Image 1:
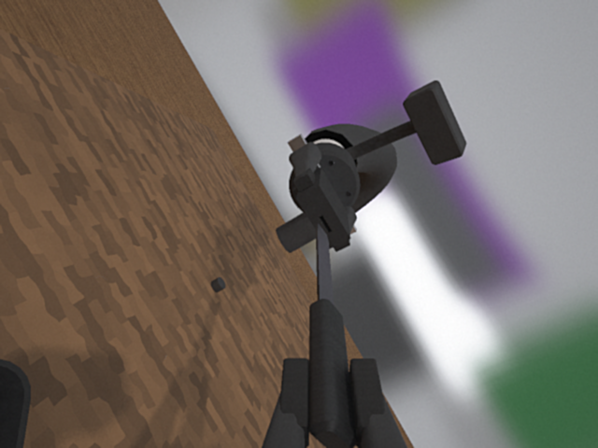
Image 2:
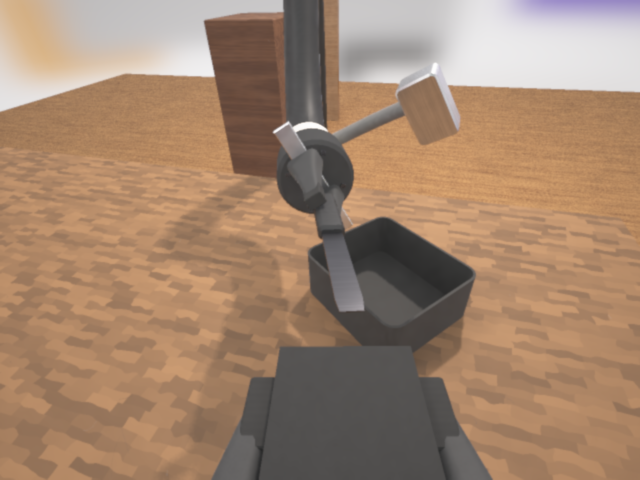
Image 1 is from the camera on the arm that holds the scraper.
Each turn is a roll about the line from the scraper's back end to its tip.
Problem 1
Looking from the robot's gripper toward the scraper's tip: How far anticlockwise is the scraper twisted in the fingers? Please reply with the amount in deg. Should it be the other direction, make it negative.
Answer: 32
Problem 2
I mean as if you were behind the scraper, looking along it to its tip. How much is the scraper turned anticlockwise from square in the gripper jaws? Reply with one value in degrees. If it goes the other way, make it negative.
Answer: 32
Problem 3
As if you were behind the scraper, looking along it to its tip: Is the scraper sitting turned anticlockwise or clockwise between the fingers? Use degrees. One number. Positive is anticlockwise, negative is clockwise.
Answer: 32
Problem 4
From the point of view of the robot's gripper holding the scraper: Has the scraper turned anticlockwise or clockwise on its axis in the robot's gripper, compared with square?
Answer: anticlockwise
